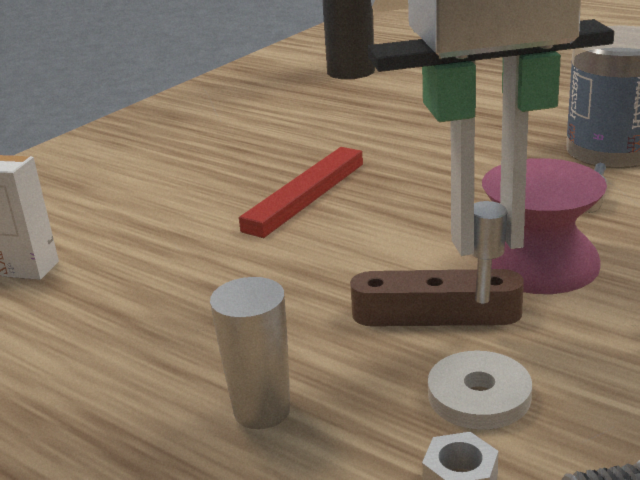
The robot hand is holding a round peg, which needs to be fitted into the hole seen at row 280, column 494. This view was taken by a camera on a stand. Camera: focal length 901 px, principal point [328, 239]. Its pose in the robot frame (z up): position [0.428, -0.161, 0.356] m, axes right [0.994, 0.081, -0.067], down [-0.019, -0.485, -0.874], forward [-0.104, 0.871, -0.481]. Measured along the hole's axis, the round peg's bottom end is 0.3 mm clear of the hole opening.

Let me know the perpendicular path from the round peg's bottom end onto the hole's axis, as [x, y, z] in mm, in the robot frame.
[7.3, 17.3, 0.0]

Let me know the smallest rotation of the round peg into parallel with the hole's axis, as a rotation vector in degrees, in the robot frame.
[0, -2, 0]

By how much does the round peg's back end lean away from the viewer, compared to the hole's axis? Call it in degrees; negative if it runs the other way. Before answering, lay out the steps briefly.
If it were straight, the round peg would be seen about 57° from end-on
It's seen about 58° from end-on
Its back end leans 58 - 57 = 1° away from the viewer, so its leading end points toward the viewer
=> +1

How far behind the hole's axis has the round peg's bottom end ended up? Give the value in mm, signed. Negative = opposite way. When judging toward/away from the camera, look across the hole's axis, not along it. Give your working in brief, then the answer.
Leading end at [482, 299], hole at [494, 280]
Gap along the axis ≈ 0.3 mm
Pushed straight in, it lands at [482, 300]
Its miss has a component of 19.9 px toward the viewer
Scale that way ≈ 1.12 px/mm
Offset = 19.9 / 1.12 = 17.8 mm
=> -17.8

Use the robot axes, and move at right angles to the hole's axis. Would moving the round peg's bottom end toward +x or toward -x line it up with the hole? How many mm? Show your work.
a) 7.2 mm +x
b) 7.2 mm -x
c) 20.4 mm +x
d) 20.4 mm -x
Move to the right ≈ 5.8 mm, along [1.00, -0.08, 0.00]
Move away from the viewer ≈ 17.8 mm, along [0.08, 1.00, 0.00]
x: 5.8 × 1.0 + 17.8 × 0.08 = 7.2 mm
=> a

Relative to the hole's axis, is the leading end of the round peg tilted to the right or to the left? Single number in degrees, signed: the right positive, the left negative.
-2

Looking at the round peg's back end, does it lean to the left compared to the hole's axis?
No

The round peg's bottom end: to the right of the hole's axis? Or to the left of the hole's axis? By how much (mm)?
Left, 5.8 mm
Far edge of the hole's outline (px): [494, 276]
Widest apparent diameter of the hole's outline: 17 px
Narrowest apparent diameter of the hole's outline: 8 px
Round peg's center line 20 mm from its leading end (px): [484, 262]
